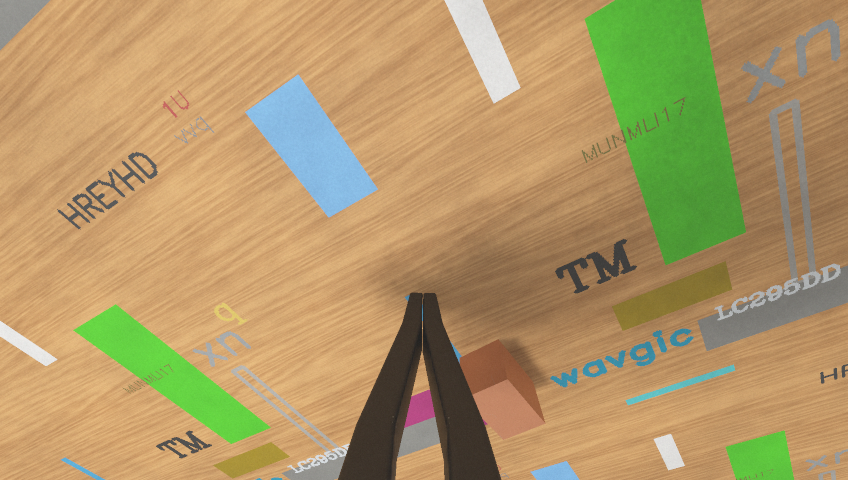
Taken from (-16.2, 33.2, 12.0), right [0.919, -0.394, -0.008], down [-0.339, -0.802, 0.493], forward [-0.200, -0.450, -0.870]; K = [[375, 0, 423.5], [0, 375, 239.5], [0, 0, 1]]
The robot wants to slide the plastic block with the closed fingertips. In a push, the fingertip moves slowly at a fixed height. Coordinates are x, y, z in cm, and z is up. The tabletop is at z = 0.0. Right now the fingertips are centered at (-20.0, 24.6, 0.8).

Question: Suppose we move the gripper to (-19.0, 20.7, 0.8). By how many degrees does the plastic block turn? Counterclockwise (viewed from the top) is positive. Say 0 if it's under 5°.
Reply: 0

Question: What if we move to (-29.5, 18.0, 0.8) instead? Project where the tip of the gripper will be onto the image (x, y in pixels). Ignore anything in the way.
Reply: (305, 457)

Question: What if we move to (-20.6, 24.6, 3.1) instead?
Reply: (406, 357)

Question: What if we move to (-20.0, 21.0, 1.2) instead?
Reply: (458, 377)

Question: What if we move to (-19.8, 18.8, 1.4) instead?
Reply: (480, 412)
